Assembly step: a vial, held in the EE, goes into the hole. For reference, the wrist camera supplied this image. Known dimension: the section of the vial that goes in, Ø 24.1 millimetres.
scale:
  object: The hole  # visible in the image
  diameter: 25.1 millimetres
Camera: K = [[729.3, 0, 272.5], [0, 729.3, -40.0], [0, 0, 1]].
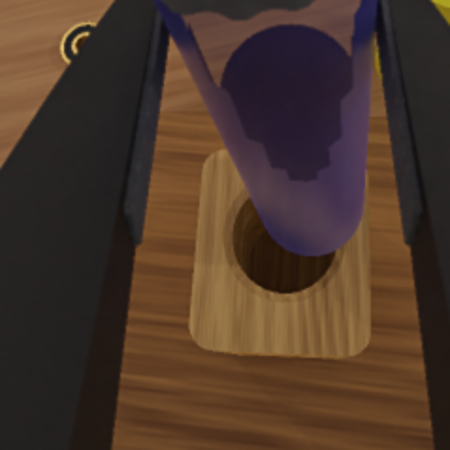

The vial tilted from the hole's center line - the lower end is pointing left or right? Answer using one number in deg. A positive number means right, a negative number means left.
3
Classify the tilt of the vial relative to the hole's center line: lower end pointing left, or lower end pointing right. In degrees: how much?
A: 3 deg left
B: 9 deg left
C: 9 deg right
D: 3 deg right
D
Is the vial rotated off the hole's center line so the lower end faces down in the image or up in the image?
down
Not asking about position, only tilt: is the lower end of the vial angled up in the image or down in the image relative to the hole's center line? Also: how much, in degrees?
down, 2 deg
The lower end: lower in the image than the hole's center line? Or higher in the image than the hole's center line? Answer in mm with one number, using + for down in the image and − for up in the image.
-6.2
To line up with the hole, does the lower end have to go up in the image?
no
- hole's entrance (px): [284, 234]
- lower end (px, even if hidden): [311, 201]
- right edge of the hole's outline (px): [337, 234]
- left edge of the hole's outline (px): [231, 235]
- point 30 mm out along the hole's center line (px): [280, 211]
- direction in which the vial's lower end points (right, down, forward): [0.09, 0.52, 0.85]
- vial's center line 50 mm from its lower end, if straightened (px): [312, 144]
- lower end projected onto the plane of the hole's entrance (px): [311, 207]
